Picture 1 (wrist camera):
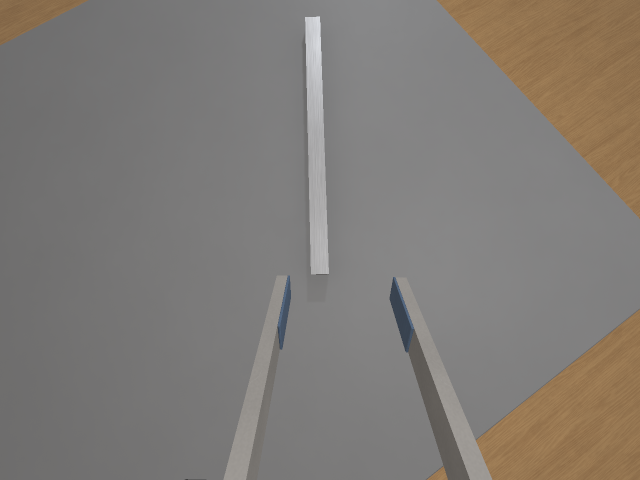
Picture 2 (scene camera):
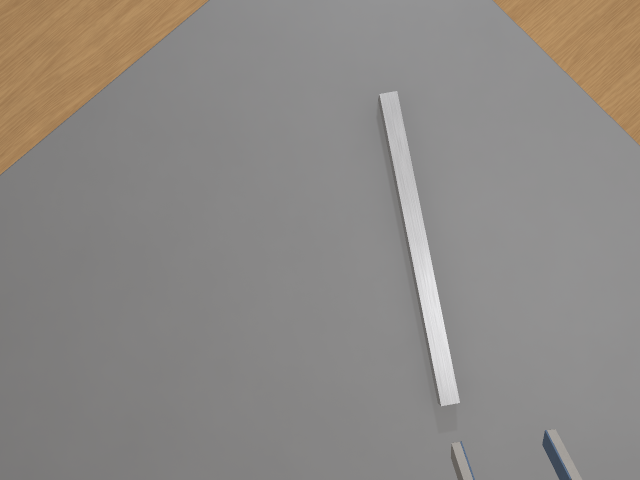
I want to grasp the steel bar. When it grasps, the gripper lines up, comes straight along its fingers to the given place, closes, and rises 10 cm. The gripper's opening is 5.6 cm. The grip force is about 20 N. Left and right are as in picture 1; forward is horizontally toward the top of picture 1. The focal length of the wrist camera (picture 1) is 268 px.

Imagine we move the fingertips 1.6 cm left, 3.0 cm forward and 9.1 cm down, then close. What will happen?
It swings in the fingers, since they grip too far from its center of mass.

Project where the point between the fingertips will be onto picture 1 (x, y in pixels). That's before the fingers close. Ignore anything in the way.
(316, 255)
